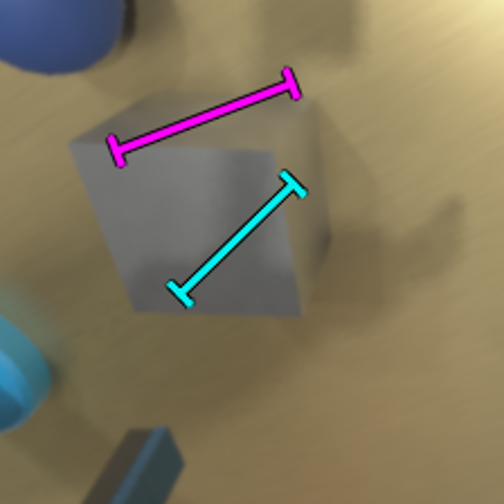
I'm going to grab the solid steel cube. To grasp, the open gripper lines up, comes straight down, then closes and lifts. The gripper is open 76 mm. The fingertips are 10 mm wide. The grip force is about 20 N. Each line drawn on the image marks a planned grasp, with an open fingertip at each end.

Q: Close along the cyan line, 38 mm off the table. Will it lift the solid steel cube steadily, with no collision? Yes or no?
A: No
